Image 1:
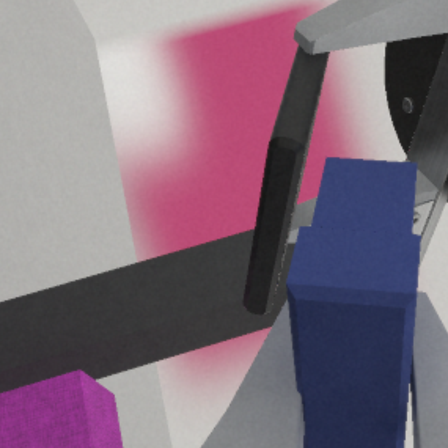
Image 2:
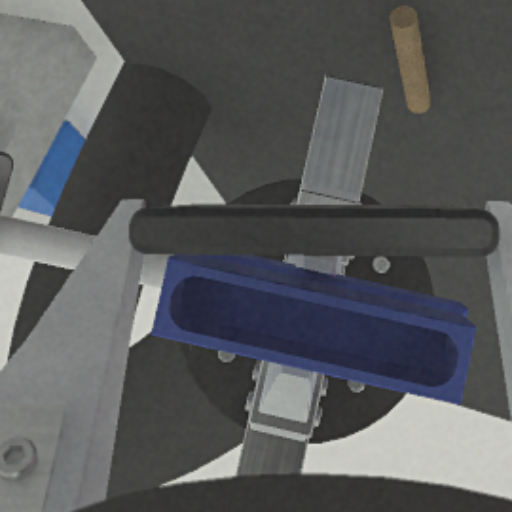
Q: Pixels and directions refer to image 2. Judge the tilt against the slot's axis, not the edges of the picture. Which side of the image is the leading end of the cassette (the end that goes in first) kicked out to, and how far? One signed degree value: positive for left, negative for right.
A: -2°
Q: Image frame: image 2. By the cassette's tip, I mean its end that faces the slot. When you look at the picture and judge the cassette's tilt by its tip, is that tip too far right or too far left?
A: The tip is too far right.
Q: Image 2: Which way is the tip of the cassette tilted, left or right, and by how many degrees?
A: Right, 2 degrees
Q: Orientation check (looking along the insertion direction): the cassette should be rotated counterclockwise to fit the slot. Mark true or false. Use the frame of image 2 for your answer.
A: False
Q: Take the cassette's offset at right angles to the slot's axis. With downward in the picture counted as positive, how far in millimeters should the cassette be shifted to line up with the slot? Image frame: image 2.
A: +23.0 mm
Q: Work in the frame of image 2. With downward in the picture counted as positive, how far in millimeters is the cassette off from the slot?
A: -23.0 mm
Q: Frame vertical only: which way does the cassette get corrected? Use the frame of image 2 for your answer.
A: Toward the bottom
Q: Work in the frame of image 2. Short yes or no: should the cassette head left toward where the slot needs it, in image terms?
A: Yes
